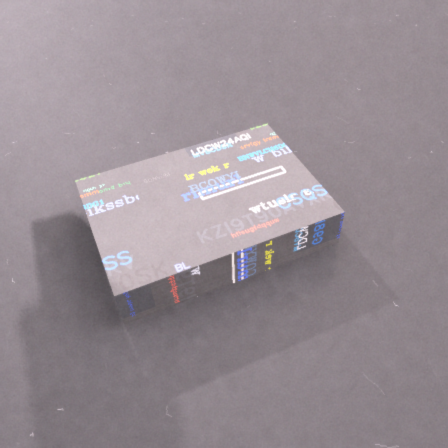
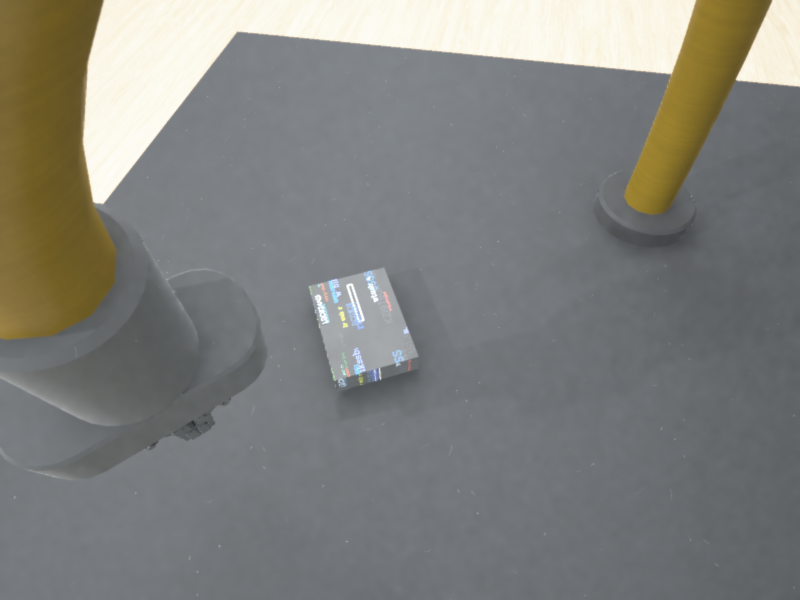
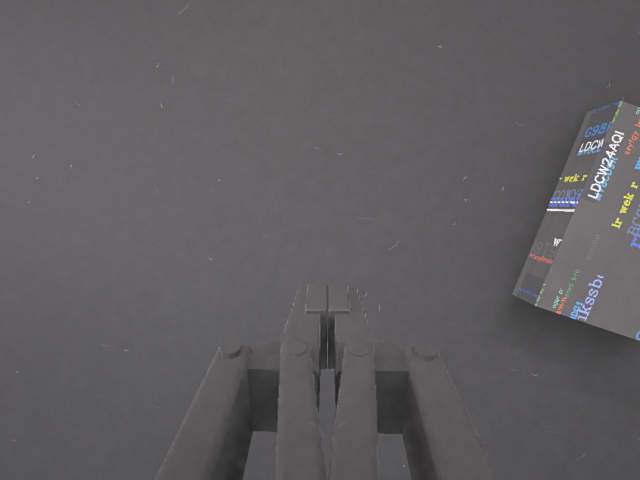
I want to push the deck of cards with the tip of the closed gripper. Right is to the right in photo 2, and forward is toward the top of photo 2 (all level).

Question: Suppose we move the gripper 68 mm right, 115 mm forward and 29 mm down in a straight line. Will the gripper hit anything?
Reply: No.
